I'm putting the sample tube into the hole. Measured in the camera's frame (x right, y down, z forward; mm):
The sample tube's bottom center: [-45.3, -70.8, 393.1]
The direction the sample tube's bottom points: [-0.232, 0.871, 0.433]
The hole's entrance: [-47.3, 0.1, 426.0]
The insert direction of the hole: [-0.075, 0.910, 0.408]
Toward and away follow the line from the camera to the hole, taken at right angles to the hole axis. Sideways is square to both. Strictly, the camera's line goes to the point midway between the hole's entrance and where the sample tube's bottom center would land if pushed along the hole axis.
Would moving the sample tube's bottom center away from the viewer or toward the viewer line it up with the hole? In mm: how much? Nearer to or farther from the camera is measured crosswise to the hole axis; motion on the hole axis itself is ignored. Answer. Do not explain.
away, 0.7 mm
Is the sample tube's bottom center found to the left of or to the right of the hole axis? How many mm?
left, 3.9 mm
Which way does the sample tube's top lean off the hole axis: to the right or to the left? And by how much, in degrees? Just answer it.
right, 9°
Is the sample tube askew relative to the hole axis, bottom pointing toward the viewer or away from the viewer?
away
